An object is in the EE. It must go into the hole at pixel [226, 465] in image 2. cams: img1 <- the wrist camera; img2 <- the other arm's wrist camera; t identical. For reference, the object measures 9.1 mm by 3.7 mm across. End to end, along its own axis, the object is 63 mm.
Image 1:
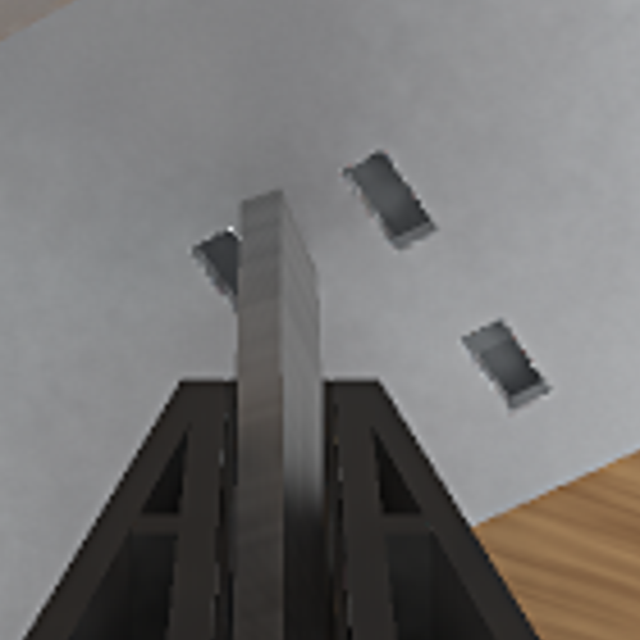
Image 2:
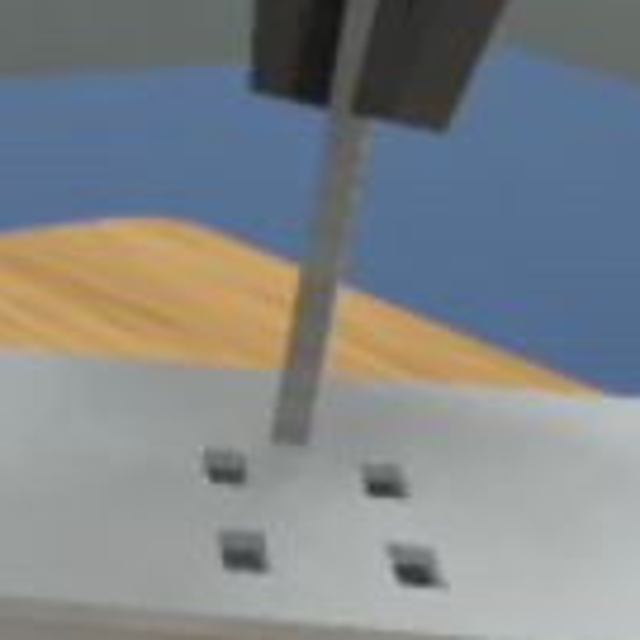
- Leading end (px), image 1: (279, 236)
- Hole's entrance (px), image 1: (239, 278)
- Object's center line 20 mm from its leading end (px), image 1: (280, 369)
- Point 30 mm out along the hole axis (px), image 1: (230, 508)
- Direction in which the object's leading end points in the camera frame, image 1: [0.01, -0.36, 0.93]
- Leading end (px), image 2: (291, 432)
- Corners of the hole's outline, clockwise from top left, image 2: (202, 446), (243, 450), (252, 485), (208, 481)
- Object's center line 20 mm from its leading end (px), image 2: (326, 241)
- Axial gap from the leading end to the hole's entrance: 2.8 mm
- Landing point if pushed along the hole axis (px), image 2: (287, 458)
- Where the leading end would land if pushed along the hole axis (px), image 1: (279, 218)
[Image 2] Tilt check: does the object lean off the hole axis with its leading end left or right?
Left
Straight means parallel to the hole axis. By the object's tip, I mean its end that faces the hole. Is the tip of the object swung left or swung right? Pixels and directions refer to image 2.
It's swung left.
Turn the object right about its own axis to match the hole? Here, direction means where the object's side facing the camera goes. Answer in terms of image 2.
Yes
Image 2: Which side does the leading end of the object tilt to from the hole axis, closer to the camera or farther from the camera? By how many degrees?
3° closer
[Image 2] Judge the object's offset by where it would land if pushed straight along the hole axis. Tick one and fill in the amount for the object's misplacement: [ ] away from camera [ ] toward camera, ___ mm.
Away from camera, 4.5 mm
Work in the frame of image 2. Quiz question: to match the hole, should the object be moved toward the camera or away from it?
Toward it
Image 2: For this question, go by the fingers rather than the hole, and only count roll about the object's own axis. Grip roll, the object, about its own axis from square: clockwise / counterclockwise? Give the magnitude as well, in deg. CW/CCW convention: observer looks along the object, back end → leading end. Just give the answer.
21° counterclockwise
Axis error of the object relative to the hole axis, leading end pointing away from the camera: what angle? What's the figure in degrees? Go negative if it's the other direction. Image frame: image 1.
3
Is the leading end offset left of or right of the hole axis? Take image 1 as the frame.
Right
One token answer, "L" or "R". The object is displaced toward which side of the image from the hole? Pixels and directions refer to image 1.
R
